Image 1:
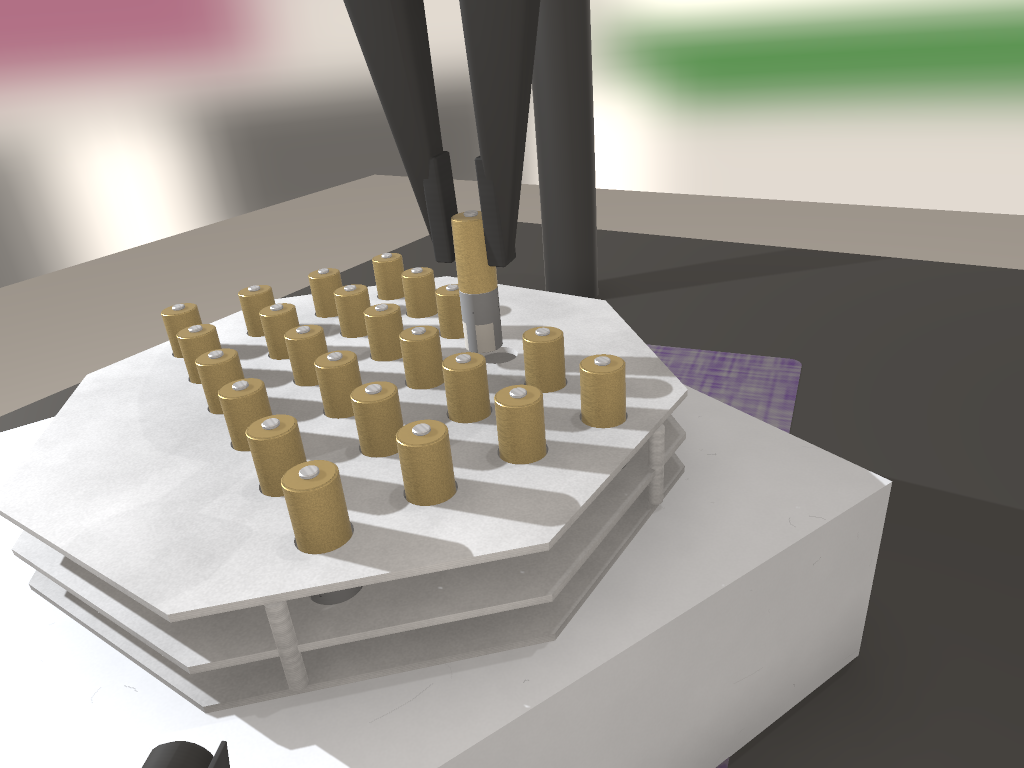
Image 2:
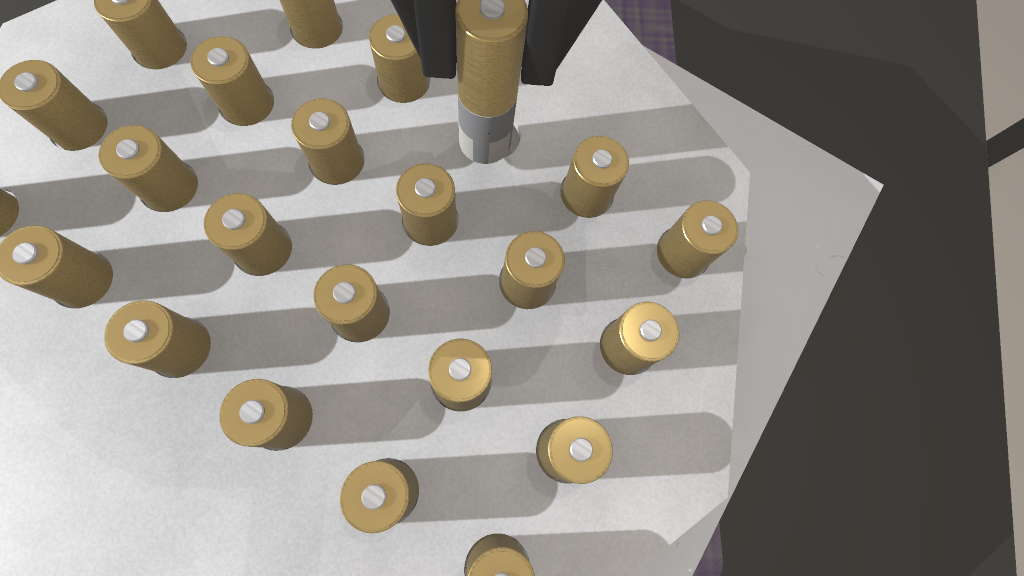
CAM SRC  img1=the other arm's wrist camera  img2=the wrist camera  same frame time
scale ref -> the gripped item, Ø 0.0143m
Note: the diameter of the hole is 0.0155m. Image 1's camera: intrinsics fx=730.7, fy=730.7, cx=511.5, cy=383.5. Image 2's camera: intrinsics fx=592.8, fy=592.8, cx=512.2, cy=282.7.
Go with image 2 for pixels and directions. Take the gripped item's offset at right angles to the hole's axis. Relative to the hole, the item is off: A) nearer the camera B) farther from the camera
A

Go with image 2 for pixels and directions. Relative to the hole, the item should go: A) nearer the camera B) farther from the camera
B

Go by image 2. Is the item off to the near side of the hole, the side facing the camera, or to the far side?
near

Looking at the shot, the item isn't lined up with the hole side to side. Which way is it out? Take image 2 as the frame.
Left
